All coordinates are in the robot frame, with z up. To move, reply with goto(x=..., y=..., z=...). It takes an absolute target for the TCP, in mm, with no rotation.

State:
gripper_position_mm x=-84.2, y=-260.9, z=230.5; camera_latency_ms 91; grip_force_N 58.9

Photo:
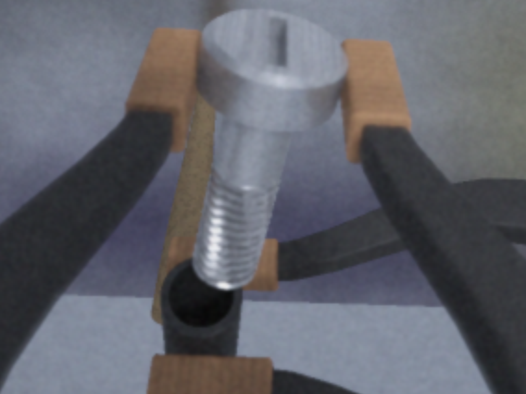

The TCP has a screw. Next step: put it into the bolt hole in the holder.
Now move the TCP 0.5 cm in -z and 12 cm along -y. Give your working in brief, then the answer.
Now at x=-84.2, y=-260.9, z=230.5
Move by x=0.0, y=-120.0, z=-5.0
x: -84.2 + 0.0 = -84.2
y: -260.9 - 120.0 = -380.9
z: 230.5 - 5.0 = 225.5
Final answer: goto(x=-84.2, y=-380.9, z=225.5)
